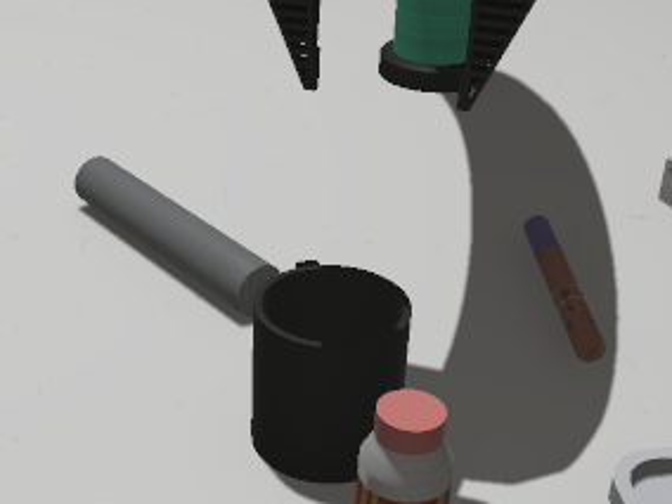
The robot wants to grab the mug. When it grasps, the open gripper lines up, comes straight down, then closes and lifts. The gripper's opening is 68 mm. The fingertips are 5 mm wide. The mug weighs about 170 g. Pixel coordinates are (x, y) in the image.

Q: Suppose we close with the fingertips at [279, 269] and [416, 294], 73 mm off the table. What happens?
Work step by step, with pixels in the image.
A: Way in: clear.
The fingers overlap it by 3 mm from their tips.
They only catch its edge, so the first finger pushes it aside.
Answer: A finger catches its edge, and pushes it aside.
